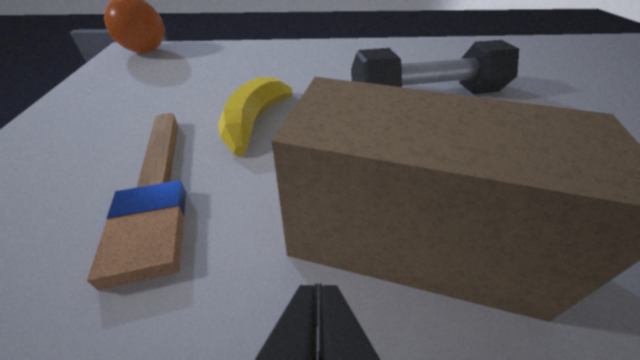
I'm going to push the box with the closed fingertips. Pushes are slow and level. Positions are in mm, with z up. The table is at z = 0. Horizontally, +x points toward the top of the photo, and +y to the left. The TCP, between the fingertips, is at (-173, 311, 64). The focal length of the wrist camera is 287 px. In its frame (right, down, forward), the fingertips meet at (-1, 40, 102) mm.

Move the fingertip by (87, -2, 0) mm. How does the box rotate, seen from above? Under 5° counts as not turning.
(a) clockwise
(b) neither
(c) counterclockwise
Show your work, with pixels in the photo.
The push goes from (318, 292) to (322, 145).
In the photo, it goes mostly up.
The center of mass is at (427, 194). Projected to the push's height, it's at (437, 170).
The push's line passes left of the center of mass.
Pushing up, left of the center of mass, turns it clockwise.
Answer: a
